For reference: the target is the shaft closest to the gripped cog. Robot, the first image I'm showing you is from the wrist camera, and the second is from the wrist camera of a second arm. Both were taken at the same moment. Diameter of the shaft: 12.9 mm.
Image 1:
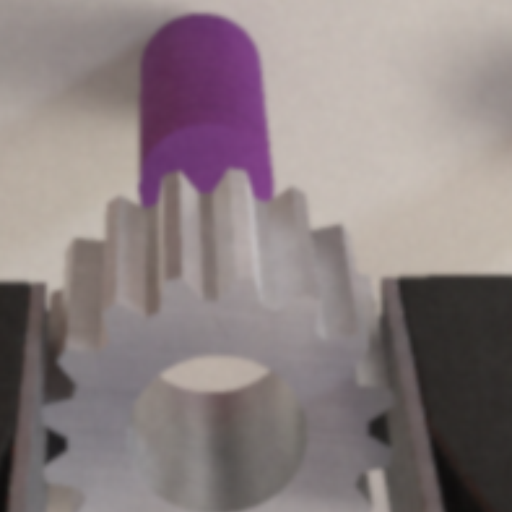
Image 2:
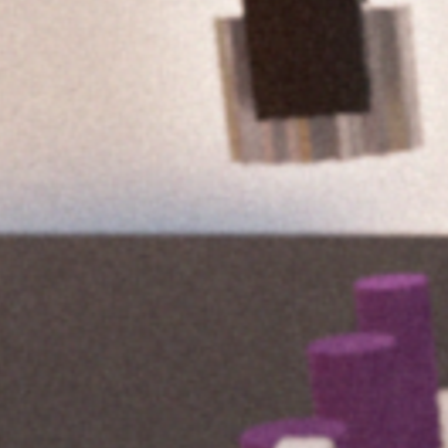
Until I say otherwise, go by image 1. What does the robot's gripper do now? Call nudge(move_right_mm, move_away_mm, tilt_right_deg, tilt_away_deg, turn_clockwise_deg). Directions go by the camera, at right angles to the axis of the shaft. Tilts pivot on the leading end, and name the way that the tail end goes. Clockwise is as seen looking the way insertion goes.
nudge(0.0, 0.3, 0, 0, 0)
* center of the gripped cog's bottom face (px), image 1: [212, 319]
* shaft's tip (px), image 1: [206, 187]
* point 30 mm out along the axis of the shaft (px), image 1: [212, 332]
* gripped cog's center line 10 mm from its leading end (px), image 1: [214, 375]
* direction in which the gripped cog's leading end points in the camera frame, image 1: [-0.01, -0.41, 0.91]
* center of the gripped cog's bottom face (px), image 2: [328, 152]
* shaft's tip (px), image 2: [351, 343]
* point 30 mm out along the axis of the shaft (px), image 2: [328, 139]
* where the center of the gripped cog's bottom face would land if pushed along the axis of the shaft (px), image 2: [349, 343]
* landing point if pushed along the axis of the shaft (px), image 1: [205, 185]
